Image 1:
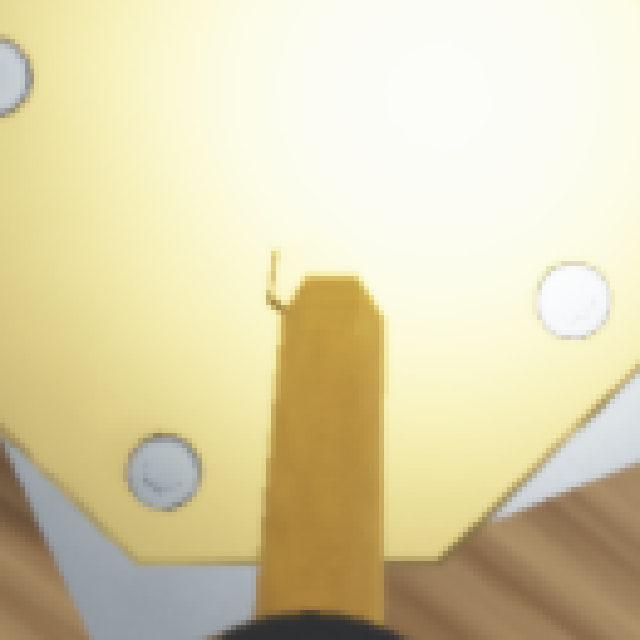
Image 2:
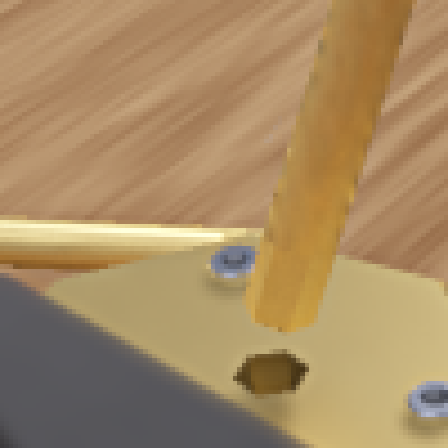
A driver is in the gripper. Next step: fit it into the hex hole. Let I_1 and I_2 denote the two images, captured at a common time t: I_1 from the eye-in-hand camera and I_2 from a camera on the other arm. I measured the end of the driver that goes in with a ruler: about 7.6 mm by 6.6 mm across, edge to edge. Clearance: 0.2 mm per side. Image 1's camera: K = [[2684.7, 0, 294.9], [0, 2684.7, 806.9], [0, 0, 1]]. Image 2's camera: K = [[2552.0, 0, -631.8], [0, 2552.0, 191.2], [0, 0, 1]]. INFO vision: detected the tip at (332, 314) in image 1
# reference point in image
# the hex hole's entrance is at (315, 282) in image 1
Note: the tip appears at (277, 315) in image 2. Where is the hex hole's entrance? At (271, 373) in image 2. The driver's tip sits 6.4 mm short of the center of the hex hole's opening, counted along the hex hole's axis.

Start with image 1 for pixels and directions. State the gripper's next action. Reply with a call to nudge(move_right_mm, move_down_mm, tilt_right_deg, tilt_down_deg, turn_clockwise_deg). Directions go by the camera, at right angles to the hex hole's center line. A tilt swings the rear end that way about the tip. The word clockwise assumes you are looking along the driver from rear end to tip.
nudge(-1.5, -1.8, -1, -21, -23)
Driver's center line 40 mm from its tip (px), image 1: (318, 607)
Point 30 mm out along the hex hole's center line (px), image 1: (294, 313)
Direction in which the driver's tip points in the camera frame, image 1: [0.03, -0.58, 0.81]
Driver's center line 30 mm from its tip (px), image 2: (350, 73)
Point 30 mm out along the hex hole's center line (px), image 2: (236, 150)
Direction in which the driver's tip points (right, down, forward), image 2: [-0.06, 0.84, 0.54]
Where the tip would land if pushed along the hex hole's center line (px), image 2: (284, 361)
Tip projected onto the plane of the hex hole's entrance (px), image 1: (336, 307)
